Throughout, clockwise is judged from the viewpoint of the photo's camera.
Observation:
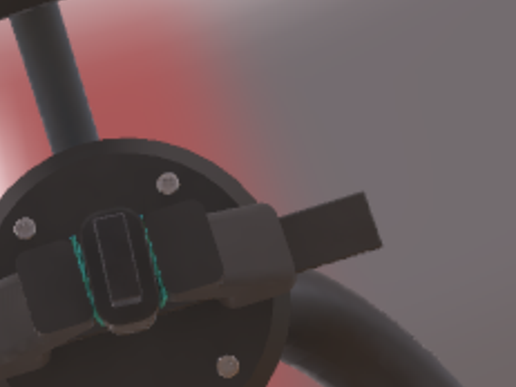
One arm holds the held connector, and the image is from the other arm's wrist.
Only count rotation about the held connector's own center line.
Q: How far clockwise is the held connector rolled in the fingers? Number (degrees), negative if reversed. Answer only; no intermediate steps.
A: 5
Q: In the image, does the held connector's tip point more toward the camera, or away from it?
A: toward
